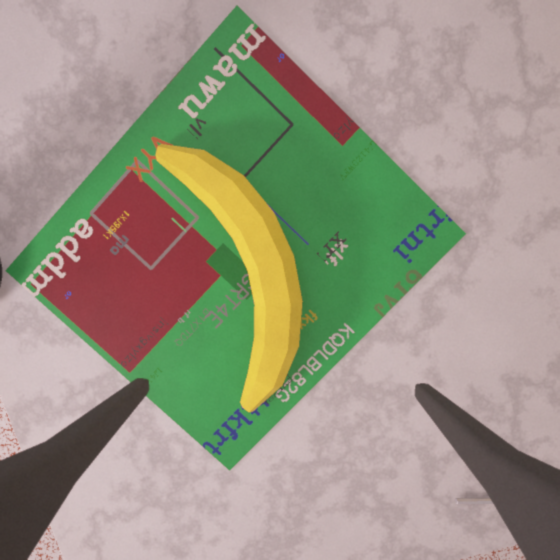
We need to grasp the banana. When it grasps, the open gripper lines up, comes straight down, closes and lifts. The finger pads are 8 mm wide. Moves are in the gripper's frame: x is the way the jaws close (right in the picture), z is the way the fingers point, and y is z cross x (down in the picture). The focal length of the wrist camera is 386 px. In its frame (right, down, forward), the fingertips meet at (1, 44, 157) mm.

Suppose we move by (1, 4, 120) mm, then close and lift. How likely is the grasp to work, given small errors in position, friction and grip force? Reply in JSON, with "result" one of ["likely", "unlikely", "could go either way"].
{"result": "could go either way"}

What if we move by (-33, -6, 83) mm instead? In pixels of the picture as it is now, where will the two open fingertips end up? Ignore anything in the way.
(142, 325) and (316, 328)

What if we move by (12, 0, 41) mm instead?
(199, 356) and (410, 360)

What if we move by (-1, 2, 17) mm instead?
(159, 375) and (398, 379)

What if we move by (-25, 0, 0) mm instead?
(88, 384) and (353, 389)
